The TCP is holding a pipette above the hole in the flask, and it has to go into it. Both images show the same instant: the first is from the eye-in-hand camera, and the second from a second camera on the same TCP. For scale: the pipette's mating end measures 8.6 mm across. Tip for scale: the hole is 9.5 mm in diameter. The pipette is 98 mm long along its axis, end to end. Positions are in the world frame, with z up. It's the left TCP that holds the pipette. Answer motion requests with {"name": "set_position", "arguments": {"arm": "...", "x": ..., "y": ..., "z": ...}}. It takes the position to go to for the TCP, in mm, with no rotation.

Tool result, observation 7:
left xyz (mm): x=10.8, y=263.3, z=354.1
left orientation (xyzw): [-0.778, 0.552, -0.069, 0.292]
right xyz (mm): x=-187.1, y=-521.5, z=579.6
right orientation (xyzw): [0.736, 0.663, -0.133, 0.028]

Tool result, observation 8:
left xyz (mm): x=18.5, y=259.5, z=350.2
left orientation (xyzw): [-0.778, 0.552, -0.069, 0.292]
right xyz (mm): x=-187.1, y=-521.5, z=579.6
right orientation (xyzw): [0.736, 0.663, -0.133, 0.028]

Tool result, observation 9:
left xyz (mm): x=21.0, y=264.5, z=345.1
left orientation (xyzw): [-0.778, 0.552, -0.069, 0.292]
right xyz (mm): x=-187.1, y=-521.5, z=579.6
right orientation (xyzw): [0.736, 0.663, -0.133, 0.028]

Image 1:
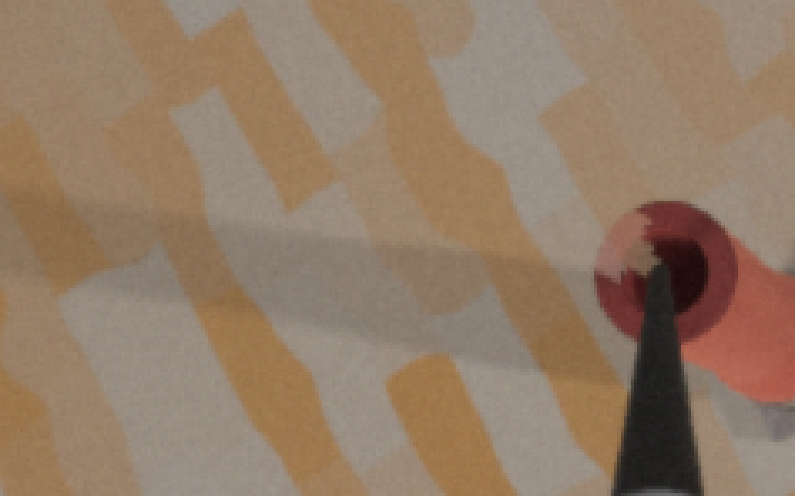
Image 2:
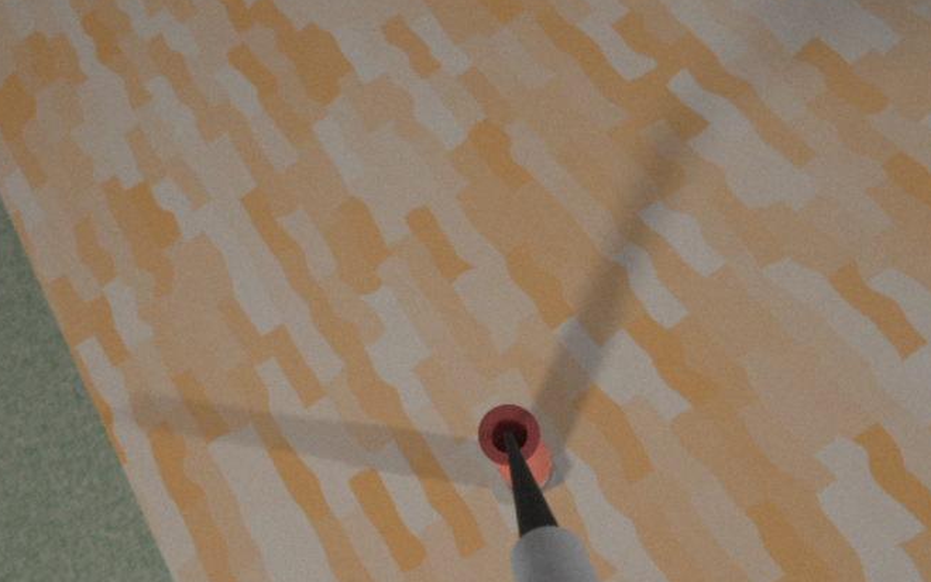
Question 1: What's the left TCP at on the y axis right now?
264.5 mm
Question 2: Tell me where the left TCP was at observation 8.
x=18.5, y=259.5, z=350.2
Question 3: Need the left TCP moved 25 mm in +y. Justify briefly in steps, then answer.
Now at x=21.0, y=264.5, z=345.1
Move by x=0.0, y=25.0, z=0.0
x: 21.0 + 0.0 = 21.0
y: 264.5 + 25.0 = 289.5
z: 345.1 + 0.0 = 345.1
Answer: {"name": "set_position", "arguments": {"arm": "left", "x": 21.0, "y": 289.5, "z": 345.1}}
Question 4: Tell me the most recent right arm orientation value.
[0.736, 0.663, -0.133, 0.028]
